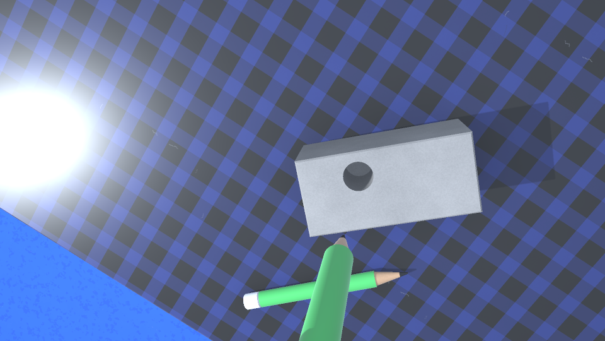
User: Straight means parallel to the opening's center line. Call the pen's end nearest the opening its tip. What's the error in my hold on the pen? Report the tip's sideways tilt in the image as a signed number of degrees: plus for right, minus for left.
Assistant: 3°

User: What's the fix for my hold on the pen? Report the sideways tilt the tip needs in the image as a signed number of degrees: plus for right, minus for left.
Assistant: -3°

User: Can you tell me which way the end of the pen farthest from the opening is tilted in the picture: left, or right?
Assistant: Left

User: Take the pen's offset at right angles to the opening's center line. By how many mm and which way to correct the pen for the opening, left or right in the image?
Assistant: 4.5 mm right

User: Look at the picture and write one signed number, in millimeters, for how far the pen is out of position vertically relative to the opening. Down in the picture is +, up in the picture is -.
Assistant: +2.0 mm

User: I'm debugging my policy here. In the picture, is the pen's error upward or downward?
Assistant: Downward
